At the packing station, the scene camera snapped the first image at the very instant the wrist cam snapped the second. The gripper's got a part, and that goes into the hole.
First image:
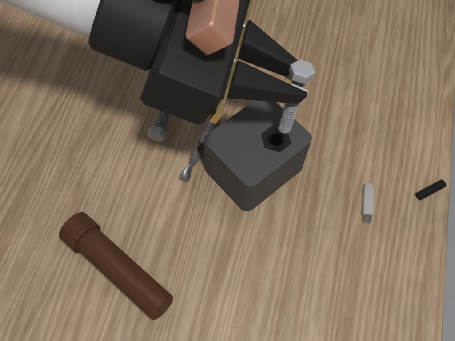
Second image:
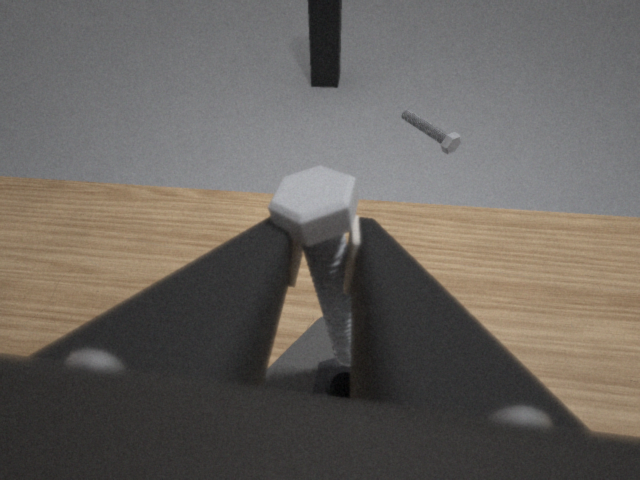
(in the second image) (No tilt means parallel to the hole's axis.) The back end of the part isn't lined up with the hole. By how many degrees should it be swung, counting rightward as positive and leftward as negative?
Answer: +9°
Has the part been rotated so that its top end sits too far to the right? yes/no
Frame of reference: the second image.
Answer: no
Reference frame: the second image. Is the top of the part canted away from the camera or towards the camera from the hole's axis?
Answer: Away
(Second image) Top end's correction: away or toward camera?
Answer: toward
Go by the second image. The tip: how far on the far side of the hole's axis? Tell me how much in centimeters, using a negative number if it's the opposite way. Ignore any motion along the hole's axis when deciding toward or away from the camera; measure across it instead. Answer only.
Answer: 0.56
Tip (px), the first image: [284, 128]
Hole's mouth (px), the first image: [276, 138]
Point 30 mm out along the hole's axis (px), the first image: [279, 121]
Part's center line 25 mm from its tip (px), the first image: [289, 110]
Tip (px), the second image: [350, 352]
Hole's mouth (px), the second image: [346, 386]
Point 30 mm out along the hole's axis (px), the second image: [349, 354]
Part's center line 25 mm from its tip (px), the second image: [341, 315]
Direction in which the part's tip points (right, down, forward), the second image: [0.17, 0.70, 0.69]
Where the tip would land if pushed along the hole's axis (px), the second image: [347, 372]
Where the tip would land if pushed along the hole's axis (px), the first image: [281, 139]
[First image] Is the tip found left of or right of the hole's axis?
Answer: Right
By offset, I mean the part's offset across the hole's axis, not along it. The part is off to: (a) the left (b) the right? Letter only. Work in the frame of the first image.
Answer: b
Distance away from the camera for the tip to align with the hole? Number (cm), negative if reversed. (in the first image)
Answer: 0.05
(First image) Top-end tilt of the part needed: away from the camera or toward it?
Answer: The top end needs tilting 9° toward the camera.
